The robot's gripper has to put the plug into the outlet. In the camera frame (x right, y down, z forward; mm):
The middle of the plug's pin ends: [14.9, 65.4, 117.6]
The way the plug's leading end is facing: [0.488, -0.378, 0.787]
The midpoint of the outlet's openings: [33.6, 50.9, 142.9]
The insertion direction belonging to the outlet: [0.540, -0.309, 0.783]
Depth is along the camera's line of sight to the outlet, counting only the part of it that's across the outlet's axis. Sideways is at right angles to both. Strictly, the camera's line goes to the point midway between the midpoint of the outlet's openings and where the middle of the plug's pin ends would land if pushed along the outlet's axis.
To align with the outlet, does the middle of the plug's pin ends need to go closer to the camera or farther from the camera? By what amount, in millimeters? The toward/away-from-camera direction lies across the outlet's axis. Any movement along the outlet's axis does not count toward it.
Closer, 4.1 mm

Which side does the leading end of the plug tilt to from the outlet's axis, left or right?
Left

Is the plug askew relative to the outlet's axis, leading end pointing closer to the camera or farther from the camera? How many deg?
Closer, 2.4°
